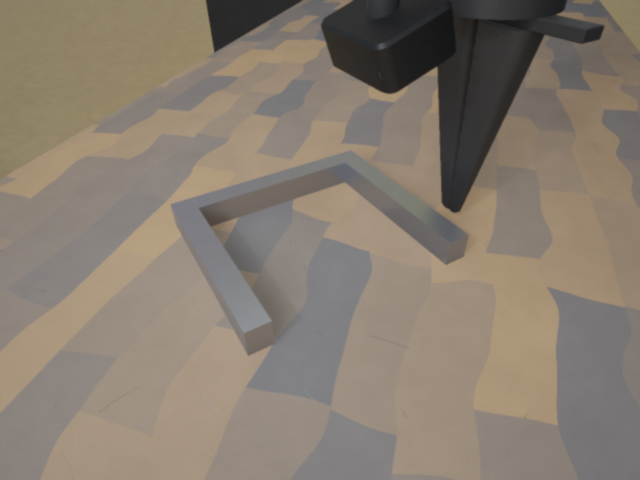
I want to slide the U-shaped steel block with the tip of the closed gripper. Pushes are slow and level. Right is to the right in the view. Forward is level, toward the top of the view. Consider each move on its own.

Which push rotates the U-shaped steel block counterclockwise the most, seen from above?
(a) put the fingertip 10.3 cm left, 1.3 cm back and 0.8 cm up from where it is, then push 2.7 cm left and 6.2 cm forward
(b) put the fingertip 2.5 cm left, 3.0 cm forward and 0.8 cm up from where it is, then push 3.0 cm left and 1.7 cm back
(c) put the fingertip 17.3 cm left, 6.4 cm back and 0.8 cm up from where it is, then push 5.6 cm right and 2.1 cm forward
(c)
